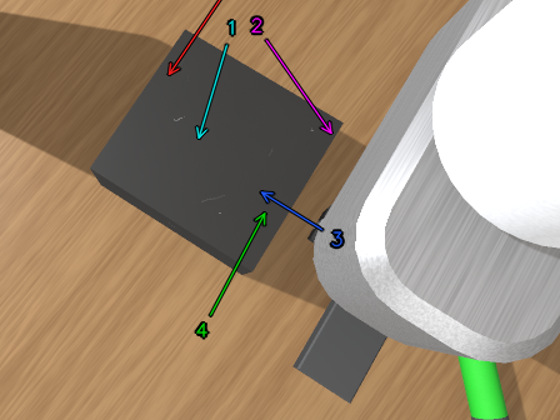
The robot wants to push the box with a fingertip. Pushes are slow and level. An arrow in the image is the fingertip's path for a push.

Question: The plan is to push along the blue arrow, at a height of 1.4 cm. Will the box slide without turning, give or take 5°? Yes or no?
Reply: Yes
